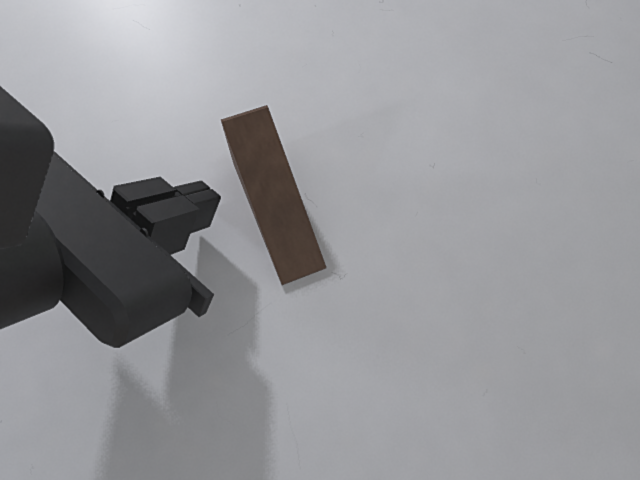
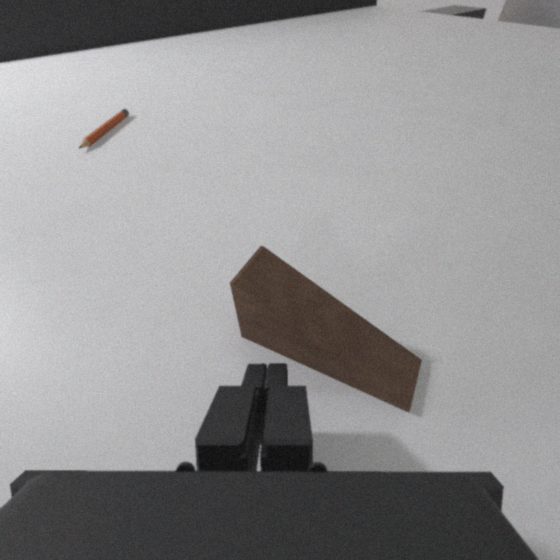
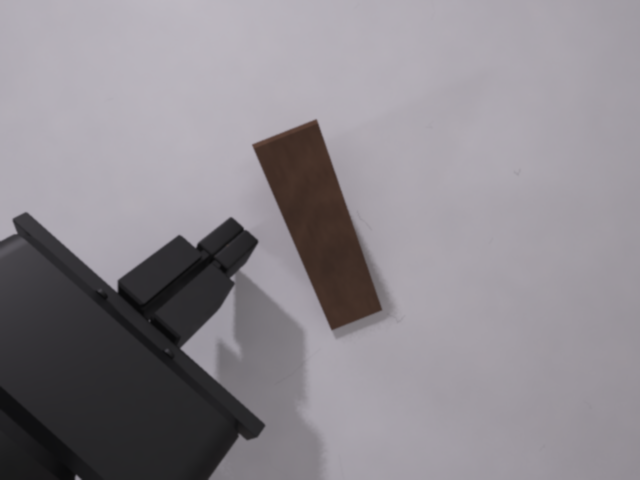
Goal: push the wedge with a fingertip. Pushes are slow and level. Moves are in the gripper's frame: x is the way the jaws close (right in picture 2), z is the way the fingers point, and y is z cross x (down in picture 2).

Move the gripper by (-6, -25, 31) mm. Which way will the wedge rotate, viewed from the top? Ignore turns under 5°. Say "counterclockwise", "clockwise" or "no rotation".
clockwise
